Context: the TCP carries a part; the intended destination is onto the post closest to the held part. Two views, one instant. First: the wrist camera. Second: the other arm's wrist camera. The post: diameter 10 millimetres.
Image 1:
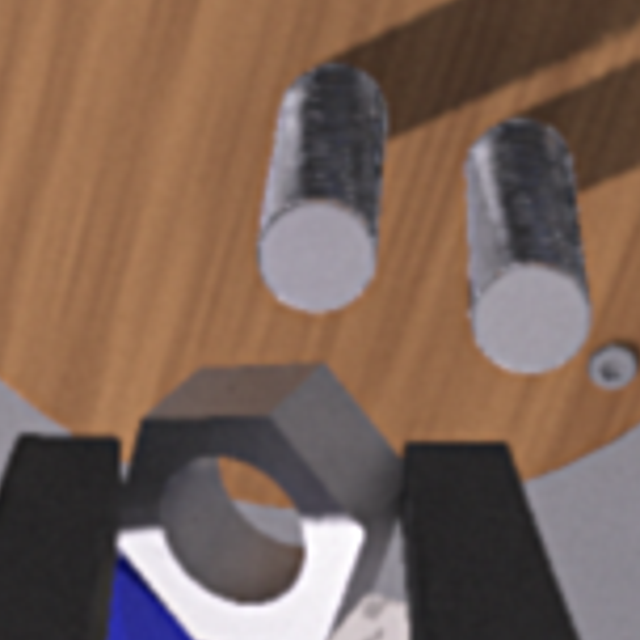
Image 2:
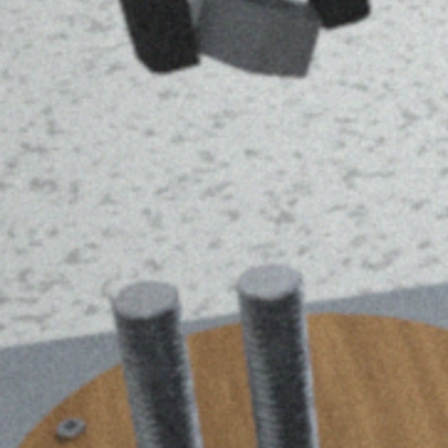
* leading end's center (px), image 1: (289, 475)
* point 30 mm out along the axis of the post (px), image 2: (248, 98)
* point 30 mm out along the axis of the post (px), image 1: (295, 430)
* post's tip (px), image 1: (316, 257)

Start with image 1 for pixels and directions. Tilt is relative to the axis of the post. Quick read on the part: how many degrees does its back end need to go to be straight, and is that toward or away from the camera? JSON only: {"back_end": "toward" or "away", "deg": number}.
{"back_end": "toward", "deg": 2}

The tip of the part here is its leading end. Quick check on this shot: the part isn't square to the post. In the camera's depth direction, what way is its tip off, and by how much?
Toward the camera, 2°
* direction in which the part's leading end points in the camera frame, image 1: [0.47, -0.43, 0.77]
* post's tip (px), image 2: (268, 279)
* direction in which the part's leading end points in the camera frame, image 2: [-0.34, 0.89, 0.32]

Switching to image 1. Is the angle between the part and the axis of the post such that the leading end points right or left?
right

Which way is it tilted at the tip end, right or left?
right
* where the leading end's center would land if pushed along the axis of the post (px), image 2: (269, 279)
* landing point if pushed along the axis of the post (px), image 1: (316, 255)
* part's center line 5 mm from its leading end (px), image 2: (253, 21)
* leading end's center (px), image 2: (244, 55)
